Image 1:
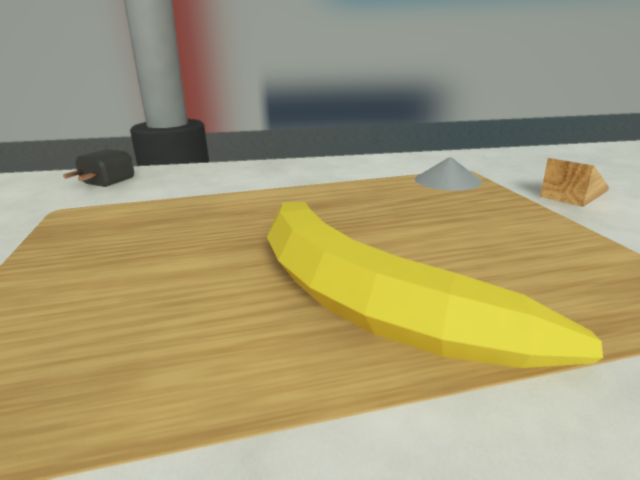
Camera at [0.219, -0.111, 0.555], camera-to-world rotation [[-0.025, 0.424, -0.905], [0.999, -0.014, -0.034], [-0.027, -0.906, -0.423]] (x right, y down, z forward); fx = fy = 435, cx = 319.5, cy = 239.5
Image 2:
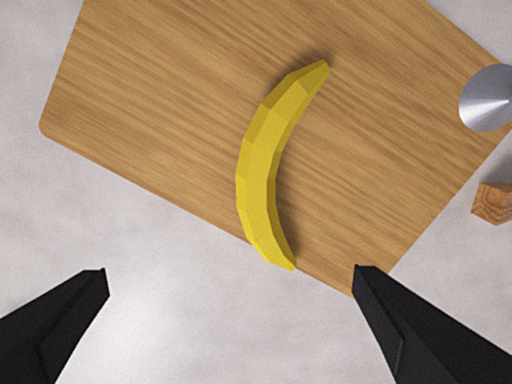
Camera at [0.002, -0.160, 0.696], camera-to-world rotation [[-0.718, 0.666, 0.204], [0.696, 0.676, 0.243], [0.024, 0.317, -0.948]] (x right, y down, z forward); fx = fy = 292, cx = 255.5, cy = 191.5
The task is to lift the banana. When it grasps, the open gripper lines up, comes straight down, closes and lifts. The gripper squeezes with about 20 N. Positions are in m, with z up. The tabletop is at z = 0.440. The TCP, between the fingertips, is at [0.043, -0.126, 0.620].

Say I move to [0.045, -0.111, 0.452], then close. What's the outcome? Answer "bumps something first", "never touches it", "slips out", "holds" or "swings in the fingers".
holds

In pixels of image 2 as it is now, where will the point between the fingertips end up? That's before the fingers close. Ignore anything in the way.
[252, 174]

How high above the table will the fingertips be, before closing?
0.012 m

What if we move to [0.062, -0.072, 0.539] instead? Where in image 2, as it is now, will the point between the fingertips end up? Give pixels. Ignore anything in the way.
[278, 271]

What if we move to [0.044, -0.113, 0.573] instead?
[254, 235]
